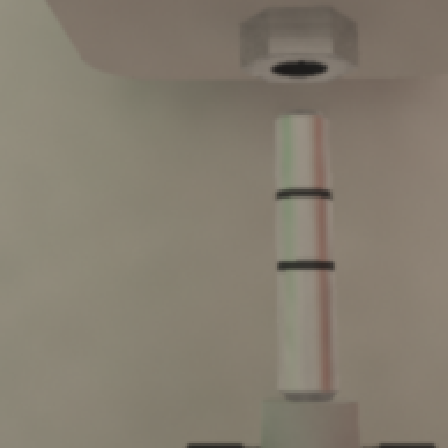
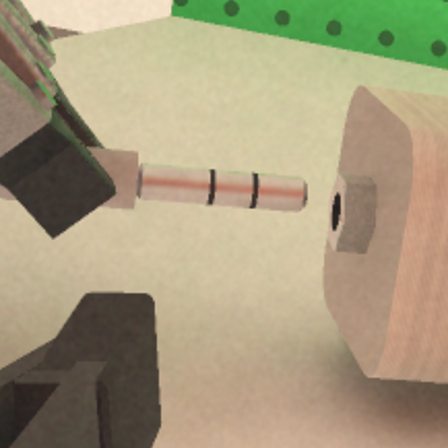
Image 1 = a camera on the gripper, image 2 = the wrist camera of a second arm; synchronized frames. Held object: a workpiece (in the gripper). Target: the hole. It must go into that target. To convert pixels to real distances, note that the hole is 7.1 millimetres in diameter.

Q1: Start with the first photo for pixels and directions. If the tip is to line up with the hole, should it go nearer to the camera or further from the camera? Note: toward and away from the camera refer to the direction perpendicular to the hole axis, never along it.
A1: further
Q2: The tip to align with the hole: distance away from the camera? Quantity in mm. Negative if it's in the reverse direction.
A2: 2.4
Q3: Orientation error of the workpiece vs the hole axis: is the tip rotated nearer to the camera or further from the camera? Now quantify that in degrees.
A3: nearer, 1°
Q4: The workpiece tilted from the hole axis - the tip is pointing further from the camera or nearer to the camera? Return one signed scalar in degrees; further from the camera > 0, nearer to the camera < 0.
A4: -1
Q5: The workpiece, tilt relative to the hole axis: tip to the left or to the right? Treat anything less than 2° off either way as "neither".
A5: neither
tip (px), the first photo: [301, 113]
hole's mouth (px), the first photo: [299, 68]
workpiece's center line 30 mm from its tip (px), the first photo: [309, 400]
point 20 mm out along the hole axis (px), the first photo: [304, 240]
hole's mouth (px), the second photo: [336, 211]
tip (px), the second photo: [305, 195]
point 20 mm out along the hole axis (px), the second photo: [226, 200]
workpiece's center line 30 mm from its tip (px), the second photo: [135, 180]
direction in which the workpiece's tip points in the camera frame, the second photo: [0.96, 0.07, 0.27]
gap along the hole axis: 6.1 mm
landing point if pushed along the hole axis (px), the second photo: [338, 198]
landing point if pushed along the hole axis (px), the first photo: [299, 62]
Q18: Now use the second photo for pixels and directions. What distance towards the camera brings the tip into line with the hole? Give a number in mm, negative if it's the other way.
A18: -0.6
